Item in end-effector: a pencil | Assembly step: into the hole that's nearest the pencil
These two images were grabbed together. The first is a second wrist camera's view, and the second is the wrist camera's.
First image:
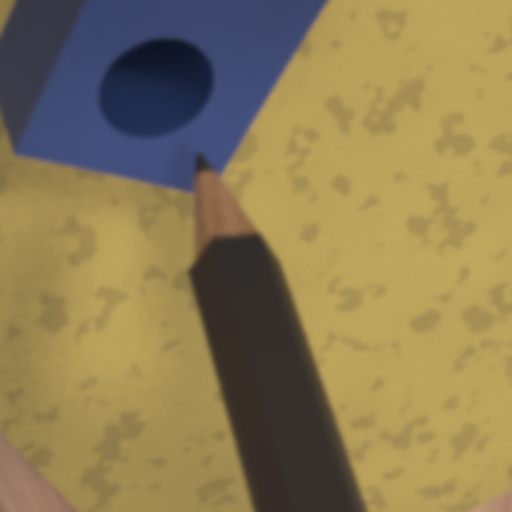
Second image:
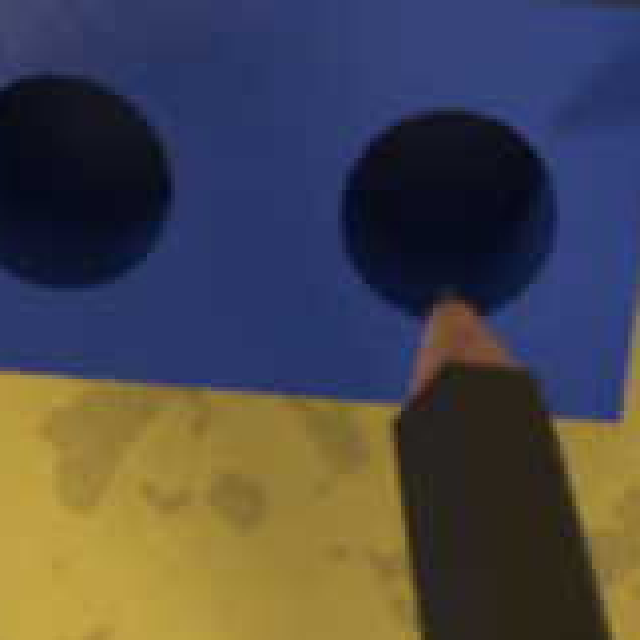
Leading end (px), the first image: (199, 156)
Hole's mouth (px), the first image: (156, 89)
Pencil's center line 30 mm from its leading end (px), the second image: (492, 515)
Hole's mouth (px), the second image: (449, 218)
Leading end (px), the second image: (446, 291)
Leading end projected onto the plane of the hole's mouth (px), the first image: (160, 86)
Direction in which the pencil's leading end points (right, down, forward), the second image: [-0.08, -0.57, 0.82]

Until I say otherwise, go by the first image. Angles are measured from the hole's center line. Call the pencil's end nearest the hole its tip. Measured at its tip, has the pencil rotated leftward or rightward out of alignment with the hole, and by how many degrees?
Rightward, 7°

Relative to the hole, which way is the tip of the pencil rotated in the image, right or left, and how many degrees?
Right, 7 degrees
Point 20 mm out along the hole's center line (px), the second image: (454, 308)
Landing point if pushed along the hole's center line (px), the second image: (441, 214)
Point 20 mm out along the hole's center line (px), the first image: (202, 171)
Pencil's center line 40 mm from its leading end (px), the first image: (277, 402)
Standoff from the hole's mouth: 17.3 mm

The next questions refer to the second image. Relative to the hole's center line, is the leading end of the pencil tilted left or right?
Left

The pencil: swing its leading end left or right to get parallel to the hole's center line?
Right
